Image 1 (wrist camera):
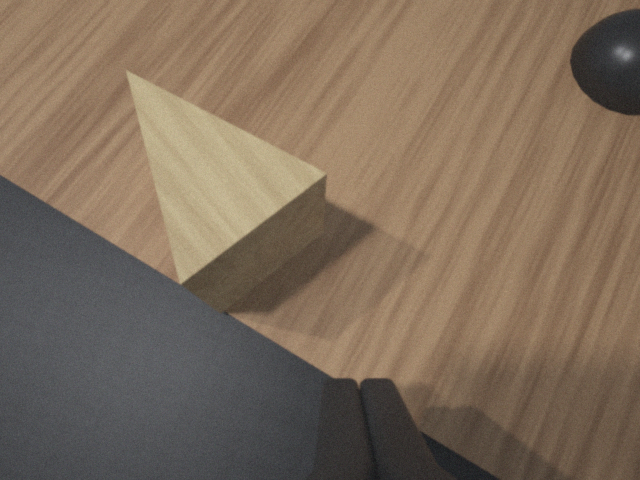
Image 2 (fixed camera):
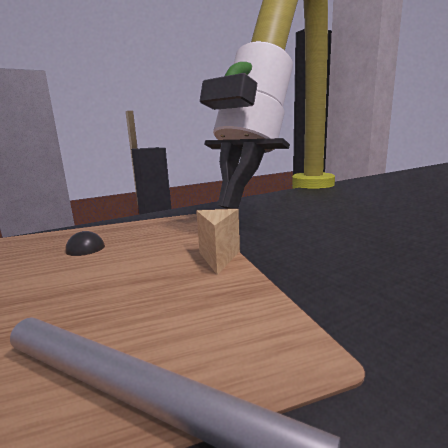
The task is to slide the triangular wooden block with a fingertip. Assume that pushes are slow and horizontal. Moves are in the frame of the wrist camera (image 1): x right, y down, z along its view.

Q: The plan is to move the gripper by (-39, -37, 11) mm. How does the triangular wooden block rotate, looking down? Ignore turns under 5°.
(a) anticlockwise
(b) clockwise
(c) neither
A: b

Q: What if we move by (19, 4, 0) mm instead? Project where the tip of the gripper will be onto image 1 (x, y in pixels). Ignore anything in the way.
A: (442, 439)

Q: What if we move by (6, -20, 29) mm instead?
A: (369, 309)

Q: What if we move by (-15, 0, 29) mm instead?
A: (295, 382)

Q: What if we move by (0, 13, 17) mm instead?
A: (352, 446)

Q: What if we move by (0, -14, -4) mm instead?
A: (359, 365)
